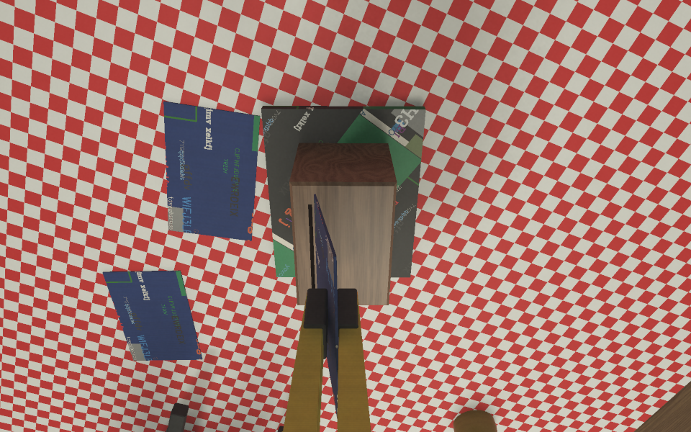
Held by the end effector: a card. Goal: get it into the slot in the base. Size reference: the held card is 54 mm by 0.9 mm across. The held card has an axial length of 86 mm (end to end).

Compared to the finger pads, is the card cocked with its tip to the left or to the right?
left
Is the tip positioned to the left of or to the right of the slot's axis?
right
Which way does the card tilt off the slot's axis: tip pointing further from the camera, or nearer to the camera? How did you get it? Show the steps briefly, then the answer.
If it were straight, the card would be seen about 34° from end-on
It's seen about 19° from end-on
Its tail end leans 34 - 19 = 15° nearer to the camera, so its tip points further from the camera
Answer: further
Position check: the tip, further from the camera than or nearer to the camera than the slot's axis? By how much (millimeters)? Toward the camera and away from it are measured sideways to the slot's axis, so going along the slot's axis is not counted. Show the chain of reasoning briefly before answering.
Tip at (316, 249), slot at (311, 251)
Gap along the axis ≈ 16.9 mm
Pushed straight in, it lands at (318, 230)
Its miss has a component of 21.0 px nearer to the camera
Scale that way ≈ 1.64 px/mm
Offset = 21.0 / 1.64 = 12.8 mm
Answer: 12.8 mm nearer
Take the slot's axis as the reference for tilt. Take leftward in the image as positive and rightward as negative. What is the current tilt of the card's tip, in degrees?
6°
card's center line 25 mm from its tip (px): (320, 268)
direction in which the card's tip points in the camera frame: [-0.13, -0.25, 0.96]
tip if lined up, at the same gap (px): (309, 270)
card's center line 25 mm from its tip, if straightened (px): (313, 282)
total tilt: 17 deg
